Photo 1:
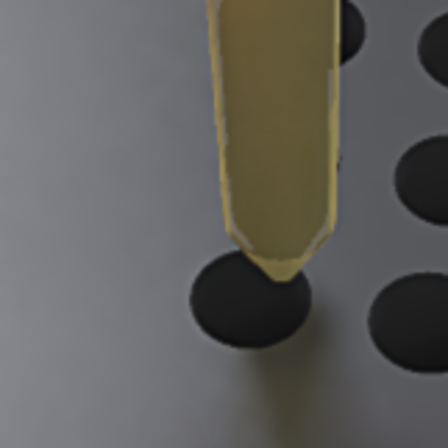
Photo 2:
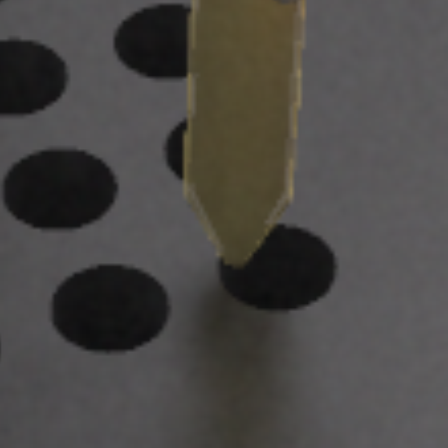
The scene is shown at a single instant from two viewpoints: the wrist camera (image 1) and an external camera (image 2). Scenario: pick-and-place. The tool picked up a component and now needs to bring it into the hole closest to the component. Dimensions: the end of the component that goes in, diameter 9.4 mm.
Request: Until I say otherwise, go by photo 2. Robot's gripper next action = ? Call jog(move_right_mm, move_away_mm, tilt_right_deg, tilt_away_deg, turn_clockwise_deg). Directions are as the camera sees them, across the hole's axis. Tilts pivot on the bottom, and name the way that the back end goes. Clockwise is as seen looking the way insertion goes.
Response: jog(3.7, -1.0, -2, -1, 0)
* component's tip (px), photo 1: (281, 270)
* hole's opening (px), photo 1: (250, 298)
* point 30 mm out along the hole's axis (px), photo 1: (237, 60)
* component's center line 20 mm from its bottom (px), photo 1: (277, 126)
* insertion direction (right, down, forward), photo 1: [0.00, 0.50, 0.87]
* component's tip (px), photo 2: (235, 257)
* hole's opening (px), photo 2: (277, 267)
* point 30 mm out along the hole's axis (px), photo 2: (282, 14)
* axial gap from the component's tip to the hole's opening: 0 mm
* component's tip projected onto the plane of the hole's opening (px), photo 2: (235, 258)
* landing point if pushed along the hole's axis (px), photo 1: (281, 271)
